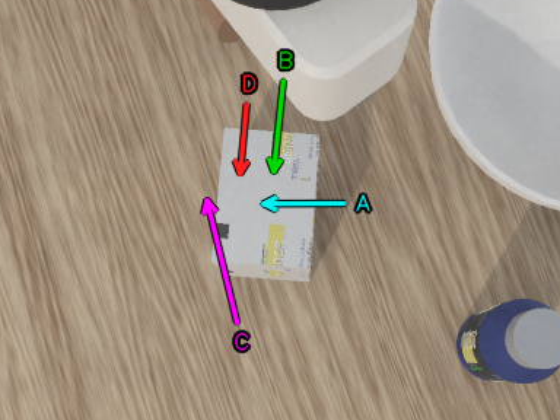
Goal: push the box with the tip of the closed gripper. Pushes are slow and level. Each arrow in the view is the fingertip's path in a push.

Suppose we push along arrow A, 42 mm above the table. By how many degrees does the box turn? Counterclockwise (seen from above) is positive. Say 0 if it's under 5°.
0
